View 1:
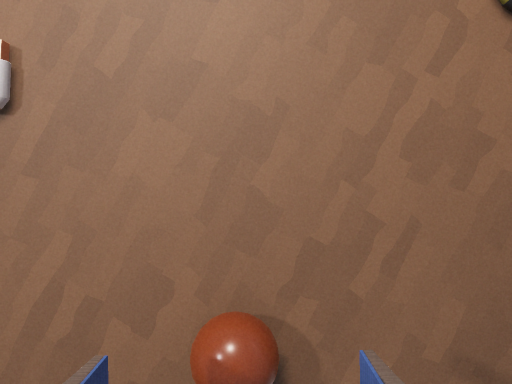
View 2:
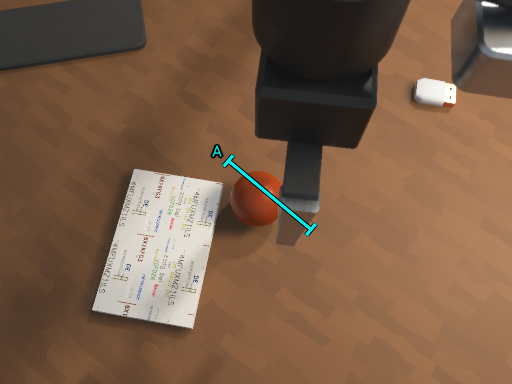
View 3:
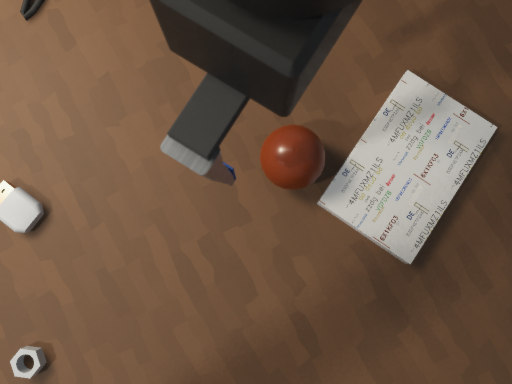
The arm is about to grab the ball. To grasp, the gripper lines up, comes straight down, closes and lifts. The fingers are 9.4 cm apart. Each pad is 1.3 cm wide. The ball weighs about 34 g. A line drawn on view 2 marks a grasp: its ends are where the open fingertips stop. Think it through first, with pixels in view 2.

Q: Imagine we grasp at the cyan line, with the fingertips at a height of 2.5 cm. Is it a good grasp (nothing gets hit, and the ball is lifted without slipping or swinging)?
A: Open fingertips: [228, 160] and [311, 229]
Way in: clear.
The fingers overlap it by 2.2 cm from their tips.
Width at the pads: 4.6 cm
Once gripped, the pads press on it about 15° from head-on.
Weight: about 34 g
Center of mass: [258, 198], 0.9 cm horizontally from the middle of where it's gripped
The pads can hold that.
Answer: Yes.
